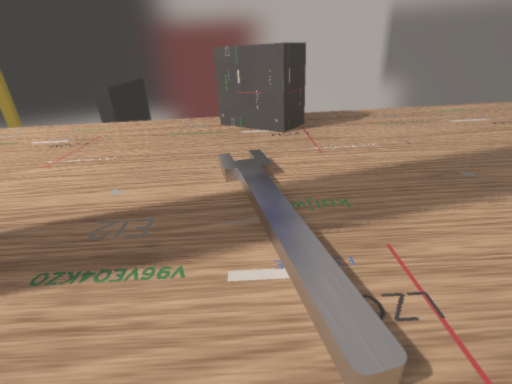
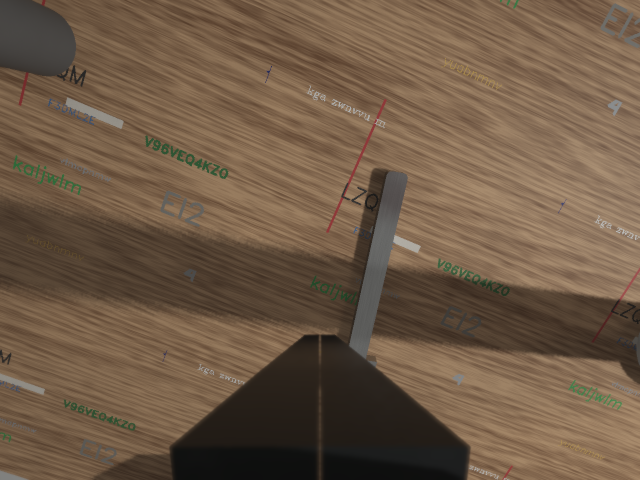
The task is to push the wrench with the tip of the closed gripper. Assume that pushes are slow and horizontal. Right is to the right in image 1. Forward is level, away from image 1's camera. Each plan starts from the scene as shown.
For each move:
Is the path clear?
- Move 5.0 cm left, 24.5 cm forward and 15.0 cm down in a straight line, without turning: No.
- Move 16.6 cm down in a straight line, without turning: Yes.
